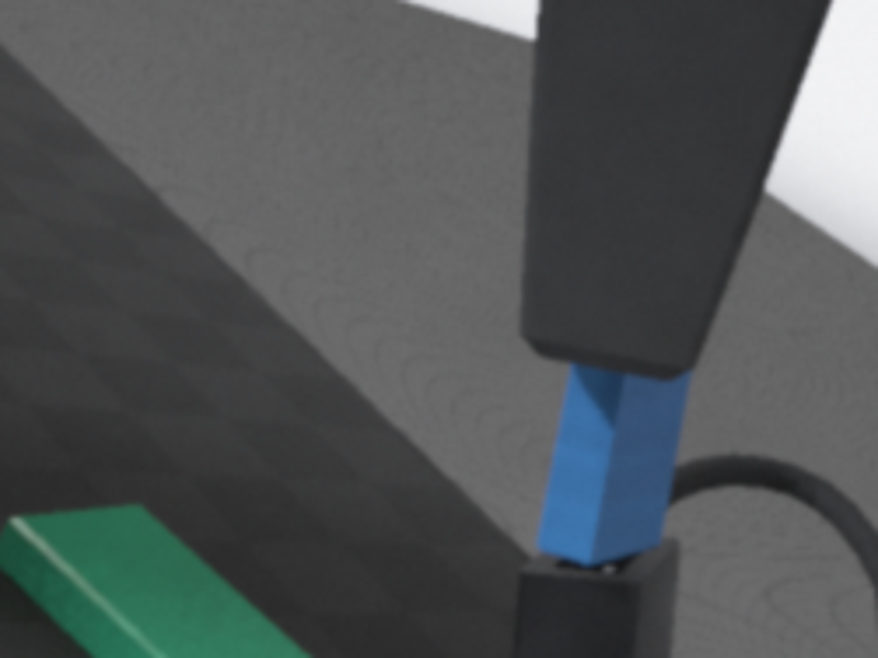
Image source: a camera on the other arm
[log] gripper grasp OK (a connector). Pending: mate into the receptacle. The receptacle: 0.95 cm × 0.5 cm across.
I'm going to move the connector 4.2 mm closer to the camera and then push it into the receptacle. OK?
Not yet. That move goes the wrong way. Swing the connector's tail end 6° left, pivoting on its tip. Turn it 19° counterclockwise, as seen from its tail end. Shift the connector 4.2 mm farther from the camera. Then guide it straight in.
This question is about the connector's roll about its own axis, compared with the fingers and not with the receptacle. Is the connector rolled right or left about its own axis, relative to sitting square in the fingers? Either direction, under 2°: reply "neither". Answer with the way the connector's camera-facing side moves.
Left
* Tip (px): [598, 550]
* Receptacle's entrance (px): [603, 554]
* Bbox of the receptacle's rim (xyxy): [551, 535, 653, 573]
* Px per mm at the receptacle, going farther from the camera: 3.6
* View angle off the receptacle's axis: 76°
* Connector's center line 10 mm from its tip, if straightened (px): [610, 404]
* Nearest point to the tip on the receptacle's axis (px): [605, 535]
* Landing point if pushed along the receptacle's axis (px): [597, 569]
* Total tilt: 6°
